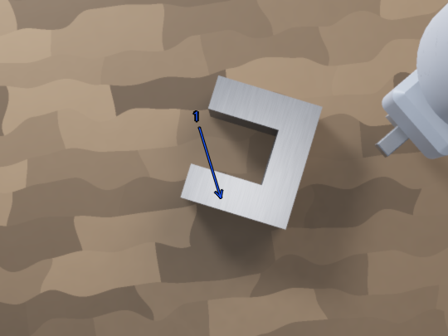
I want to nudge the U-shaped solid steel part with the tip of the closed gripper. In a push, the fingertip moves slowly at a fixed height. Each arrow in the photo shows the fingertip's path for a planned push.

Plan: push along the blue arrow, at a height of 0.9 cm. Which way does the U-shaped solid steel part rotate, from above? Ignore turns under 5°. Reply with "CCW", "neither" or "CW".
CCW
